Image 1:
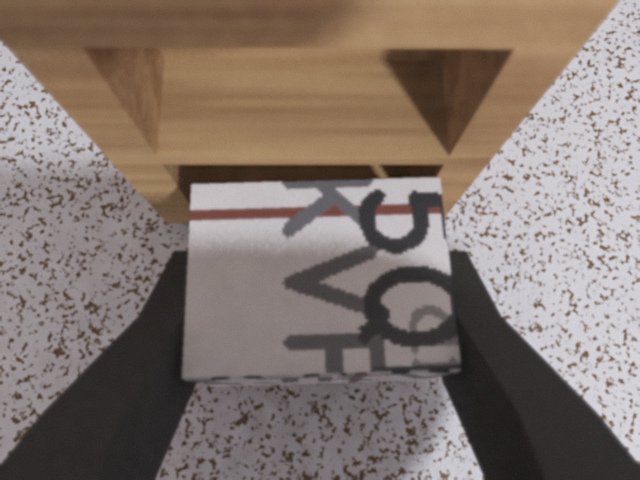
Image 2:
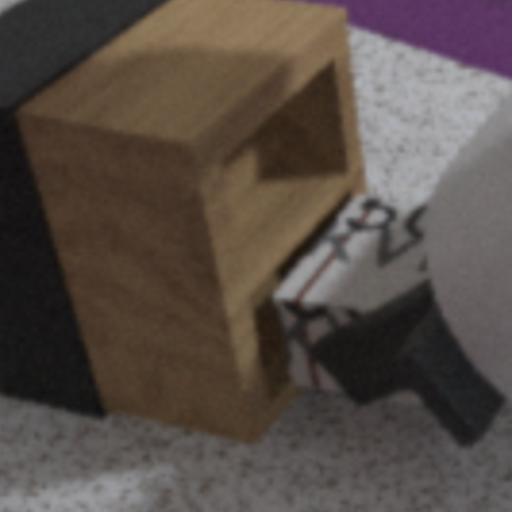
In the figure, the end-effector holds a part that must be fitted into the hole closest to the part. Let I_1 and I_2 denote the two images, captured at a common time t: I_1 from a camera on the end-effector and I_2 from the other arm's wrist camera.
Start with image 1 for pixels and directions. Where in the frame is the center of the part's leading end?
(316, 205)

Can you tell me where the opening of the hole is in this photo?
(305, 193)

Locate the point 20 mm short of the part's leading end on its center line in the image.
(319, 313)

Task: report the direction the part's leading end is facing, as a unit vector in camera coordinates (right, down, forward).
[-0.03, -0.95, 0.31]

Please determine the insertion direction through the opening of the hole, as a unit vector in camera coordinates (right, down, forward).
[-0.01, -0.97, 0.26]

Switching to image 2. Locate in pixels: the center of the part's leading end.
(325, 287)

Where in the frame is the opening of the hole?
(311, 293)

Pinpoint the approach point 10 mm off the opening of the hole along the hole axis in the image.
(353, 301)

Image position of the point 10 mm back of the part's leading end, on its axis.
(367, 293)

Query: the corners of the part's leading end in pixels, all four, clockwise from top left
(356, 194), (372, 279), (293, 384), (271, 296)

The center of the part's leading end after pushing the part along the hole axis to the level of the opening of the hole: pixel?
(315, 285)

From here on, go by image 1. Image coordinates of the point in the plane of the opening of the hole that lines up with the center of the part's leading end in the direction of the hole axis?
(316, 192)

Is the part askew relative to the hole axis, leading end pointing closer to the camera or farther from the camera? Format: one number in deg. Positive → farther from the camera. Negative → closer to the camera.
3

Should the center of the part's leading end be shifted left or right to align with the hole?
Left

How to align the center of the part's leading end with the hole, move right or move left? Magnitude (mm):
2.1 mm left

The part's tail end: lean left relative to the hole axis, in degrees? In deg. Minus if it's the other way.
-1

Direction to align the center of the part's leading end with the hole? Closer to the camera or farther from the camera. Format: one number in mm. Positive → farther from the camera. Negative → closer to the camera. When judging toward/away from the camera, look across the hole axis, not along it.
0.7

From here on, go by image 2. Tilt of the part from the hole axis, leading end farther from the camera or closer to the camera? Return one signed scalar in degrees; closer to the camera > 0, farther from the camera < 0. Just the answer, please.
-1
